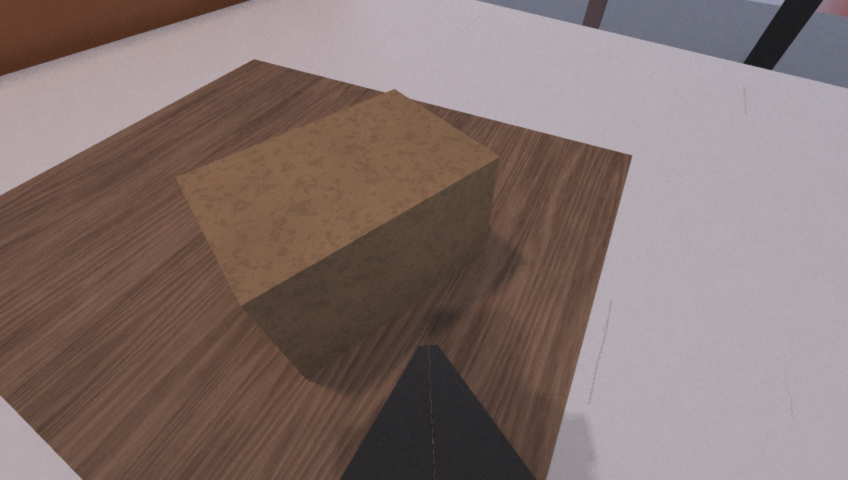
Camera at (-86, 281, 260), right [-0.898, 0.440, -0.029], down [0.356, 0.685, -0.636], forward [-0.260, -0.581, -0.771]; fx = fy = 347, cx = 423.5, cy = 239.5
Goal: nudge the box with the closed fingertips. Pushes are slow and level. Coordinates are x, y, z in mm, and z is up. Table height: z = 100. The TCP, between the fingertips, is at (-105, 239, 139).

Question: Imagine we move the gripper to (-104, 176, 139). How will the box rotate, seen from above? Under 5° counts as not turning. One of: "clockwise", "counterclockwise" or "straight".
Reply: straight
